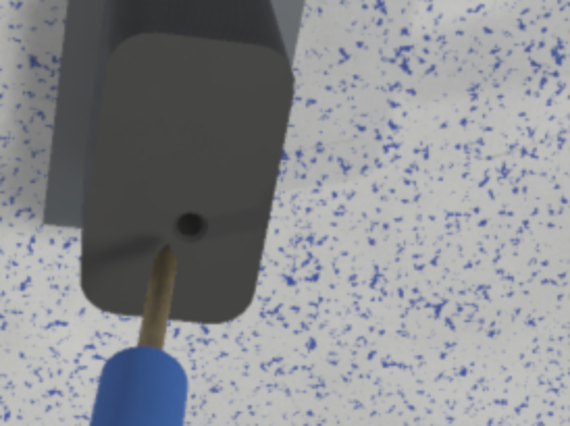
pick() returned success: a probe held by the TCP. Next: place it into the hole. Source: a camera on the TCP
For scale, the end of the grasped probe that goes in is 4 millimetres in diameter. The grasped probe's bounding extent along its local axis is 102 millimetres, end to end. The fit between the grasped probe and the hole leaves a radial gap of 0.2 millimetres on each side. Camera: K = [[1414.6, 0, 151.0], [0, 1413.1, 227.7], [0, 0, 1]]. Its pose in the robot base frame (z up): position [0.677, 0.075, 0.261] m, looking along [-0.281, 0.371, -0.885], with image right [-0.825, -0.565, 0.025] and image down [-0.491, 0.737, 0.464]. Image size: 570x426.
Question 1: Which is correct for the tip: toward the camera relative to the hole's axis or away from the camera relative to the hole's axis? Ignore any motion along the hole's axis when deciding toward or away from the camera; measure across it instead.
away
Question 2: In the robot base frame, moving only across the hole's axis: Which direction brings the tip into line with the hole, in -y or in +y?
-y
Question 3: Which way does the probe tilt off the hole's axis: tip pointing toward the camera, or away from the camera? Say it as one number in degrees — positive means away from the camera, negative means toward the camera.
0
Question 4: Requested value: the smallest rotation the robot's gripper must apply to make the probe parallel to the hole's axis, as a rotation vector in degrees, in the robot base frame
[5, -5, 0]
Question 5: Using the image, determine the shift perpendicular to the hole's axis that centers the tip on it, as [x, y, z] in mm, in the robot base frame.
[-2.1, -3.7, 0.0]
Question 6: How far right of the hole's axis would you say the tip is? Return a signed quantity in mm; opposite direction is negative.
-4
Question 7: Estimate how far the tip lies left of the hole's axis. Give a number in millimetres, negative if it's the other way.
4
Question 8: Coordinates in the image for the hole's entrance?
(190, 227)
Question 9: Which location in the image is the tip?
(168, 245)
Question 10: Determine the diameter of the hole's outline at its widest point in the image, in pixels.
26
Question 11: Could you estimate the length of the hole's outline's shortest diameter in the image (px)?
23
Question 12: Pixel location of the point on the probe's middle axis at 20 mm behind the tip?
(157, 307)
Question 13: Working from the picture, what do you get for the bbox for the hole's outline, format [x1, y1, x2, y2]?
[177, 215, 203, 238]
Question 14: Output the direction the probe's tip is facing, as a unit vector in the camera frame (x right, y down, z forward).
[0.10, -0.48, 0.87]
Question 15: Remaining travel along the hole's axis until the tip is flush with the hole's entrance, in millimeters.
3 mm
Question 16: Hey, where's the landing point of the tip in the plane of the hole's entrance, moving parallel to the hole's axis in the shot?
(167, 237)
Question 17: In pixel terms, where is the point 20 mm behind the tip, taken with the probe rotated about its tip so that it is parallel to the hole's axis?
(172, 305)
